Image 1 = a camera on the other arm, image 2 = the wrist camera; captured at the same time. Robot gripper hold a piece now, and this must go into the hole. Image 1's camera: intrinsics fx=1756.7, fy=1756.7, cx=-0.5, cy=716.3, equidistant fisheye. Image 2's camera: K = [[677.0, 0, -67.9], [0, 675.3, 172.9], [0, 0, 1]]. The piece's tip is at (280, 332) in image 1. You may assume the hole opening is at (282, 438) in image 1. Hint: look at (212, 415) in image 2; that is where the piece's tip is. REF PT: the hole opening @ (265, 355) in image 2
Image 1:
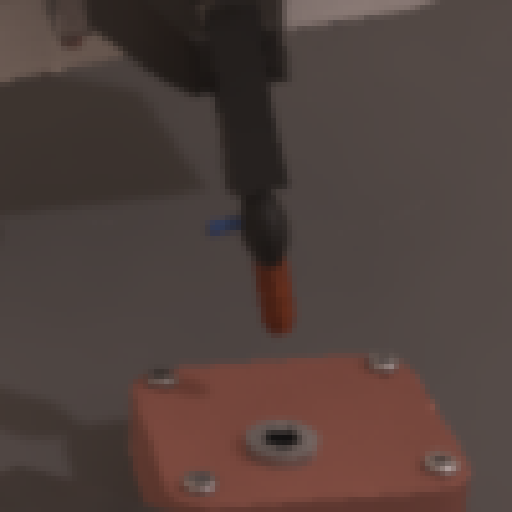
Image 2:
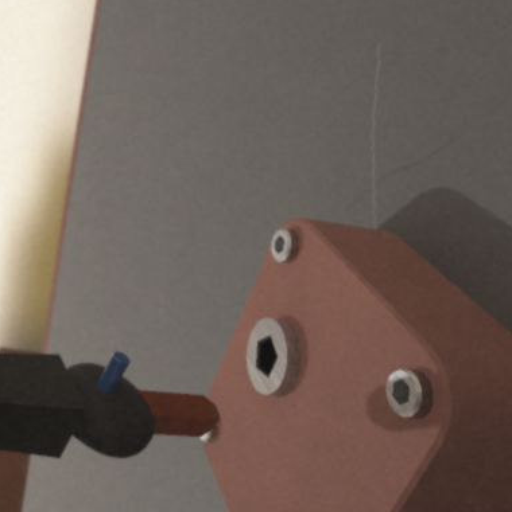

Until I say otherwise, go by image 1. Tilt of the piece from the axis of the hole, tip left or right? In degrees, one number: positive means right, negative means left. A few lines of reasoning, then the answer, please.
Tip at (280, 332)
50 mm back along its center line: (230, 27)
If it were straight, that would be at (290, 38)
The difference has a component of 62.4 px left
At about 6.63 px/mm, that's 62.4 / 6.63 = 9.4 mm
Its tail end leans asin(9.4 / 50) = 11° that way, so its tip points right
Answer: 11

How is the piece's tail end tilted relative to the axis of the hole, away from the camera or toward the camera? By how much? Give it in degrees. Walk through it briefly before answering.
If it were straight, the piece would be seen about 62° from end-on
It's seen about 75° from end-on
Its tail end leans 75 - 62 = 13° away from the camera, so its tip points toward the camera
Answer: Away, 13 deg

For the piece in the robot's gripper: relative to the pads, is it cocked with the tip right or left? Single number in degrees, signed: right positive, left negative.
0

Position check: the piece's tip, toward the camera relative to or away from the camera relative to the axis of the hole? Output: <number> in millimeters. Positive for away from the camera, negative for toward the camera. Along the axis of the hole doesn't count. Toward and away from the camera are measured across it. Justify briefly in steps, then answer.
Image 1: tip at (280, 332), hole at (282, 438)
Image 2: tip at (212, 415), hole at (265, 355)
Let g be the gap along the axis, d the offset away from image 1's camera, and s the offset to the right in image 1
s ≈ -1.1 mm
In image 1 it looks 17.1 mm out along the axis: 0.86 g + 0.51 d = 17.1
In image 2 it looks 6.3 mm out along the axis: 0.88 g - 0.31 d + 0.37 s = 6.3
Solving: g = 12.2 mm, d = 13.0 mm
Answer: 13.0
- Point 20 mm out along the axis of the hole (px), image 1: (287, 326)
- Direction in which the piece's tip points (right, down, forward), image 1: [0.20, 0.88, 0.44]
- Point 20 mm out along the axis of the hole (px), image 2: (140, 336)
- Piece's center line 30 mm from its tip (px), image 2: (18, 402)
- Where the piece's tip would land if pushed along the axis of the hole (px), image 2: (296, 428)
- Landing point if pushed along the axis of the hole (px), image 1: (277, 397)

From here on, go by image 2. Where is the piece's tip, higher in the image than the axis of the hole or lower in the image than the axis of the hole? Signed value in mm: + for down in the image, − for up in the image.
9.7

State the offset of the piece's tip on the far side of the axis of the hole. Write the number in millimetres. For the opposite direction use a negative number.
-8.7

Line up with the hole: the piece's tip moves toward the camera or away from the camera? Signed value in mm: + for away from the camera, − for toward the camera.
8.7
